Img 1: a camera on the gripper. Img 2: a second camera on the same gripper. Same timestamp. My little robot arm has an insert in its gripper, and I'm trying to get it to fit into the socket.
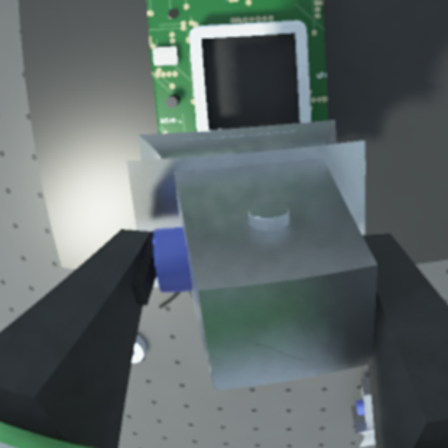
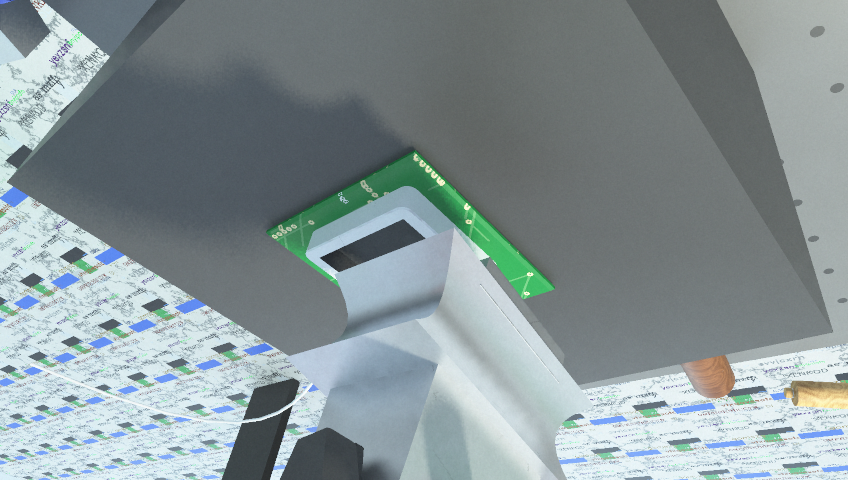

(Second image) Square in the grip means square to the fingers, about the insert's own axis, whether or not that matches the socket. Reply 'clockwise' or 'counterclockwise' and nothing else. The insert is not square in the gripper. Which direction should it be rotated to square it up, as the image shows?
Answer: clockwise

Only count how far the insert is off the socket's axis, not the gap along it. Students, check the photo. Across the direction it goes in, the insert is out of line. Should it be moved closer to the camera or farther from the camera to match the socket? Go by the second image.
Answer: Farther

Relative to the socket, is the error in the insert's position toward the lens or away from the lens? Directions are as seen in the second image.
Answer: Toward the lens

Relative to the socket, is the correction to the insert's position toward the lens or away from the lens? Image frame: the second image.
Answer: Away from the lens

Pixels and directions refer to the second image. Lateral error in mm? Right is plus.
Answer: 20.3 mm

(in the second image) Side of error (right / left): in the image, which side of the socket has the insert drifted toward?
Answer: Right

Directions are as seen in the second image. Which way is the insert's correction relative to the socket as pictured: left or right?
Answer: Left

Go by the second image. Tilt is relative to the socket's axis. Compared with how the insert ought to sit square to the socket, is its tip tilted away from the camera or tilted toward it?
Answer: Away from the camera

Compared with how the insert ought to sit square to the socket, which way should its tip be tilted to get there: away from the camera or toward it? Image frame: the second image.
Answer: Toward it

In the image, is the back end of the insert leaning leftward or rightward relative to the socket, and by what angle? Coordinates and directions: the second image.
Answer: Leftward, 9°

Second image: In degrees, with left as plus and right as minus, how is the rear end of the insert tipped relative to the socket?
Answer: +9°
